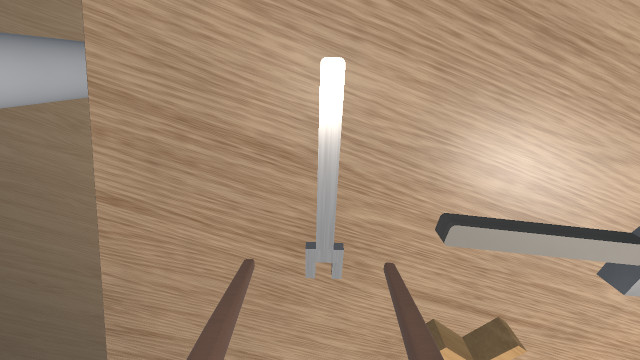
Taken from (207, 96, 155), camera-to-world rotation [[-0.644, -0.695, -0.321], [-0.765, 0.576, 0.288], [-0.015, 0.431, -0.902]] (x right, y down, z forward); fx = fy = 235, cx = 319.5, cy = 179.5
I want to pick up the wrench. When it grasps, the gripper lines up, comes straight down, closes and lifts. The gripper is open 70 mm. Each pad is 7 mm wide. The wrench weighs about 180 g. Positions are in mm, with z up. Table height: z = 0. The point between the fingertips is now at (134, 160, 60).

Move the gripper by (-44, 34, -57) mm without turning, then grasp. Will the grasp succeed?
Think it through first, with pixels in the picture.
Open fingertips: (282, 261) and (363, 264)
Their height above the table: 3 mm
Way in: clear.
The fingers overlap it by 6 mm from their tips.
Width at the pads: 30 mm
Once gripped, the pads press on it head-on.
Weight: about 180 g
Center of mass: (326, 198), 65 mm horizontally from the middle of where it's gripped
The pads can hold that.
Answer: Yes

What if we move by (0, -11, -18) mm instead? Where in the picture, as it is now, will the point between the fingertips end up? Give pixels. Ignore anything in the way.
(334, 233)

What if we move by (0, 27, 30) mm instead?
(273, 342)
